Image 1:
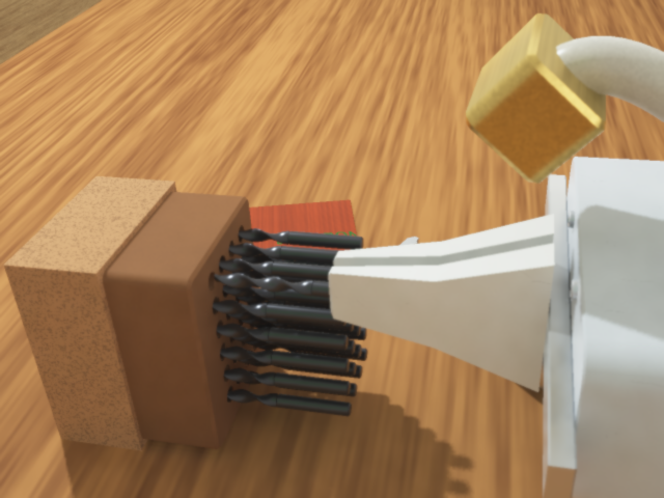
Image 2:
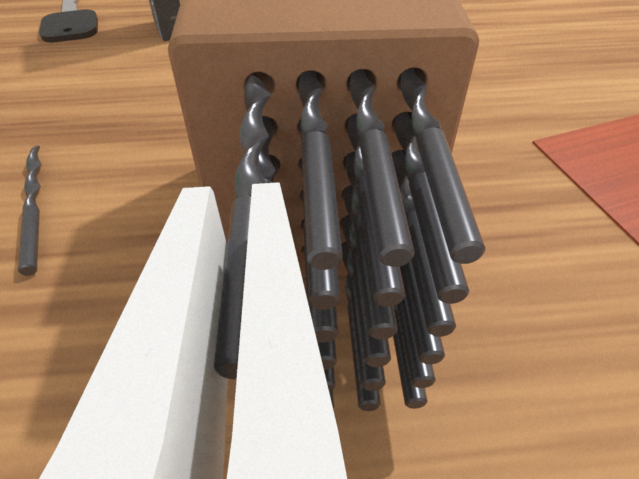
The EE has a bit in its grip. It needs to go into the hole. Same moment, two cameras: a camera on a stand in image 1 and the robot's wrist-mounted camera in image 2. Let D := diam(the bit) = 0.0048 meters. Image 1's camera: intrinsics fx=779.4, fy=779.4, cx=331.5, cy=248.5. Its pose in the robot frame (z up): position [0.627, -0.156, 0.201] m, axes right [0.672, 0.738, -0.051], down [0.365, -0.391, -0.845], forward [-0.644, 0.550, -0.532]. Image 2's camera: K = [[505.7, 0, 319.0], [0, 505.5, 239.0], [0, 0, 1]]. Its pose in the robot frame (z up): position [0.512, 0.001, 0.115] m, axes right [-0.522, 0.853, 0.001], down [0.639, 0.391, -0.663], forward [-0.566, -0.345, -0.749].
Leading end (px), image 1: [216, 278]
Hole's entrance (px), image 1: [212, 281]
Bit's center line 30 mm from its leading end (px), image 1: [307, 287]
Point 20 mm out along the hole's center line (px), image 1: [272, 286]
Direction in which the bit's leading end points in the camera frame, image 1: [-0.97, -0.09, 0.23]
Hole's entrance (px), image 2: [259, 86]
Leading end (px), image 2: [258, 85]
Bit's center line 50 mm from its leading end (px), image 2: [239, 314]
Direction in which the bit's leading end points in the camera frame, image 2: [-0.04, -0.75, 0.66]
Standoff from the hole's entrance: 1.7 mm
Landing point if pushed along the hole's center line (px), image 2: [258, 80]
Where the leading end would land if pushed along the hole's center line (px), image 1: [211, 277]
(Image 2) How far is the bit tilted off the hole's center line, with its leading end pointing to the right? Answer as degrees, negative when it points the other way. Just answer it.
+1
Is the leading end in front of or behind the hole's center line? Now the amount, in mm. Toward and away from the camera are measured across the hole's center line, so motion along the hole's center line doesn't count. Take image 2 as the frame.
In front, 1.3 mm
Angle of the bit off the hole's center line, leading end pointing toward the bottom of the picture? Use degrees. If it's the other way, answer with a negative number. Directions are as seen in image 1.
-1
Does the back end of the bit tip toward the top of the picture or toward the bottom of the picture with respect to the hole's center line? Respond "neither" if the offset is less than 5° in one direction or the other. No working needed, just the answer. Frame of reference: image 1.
neither
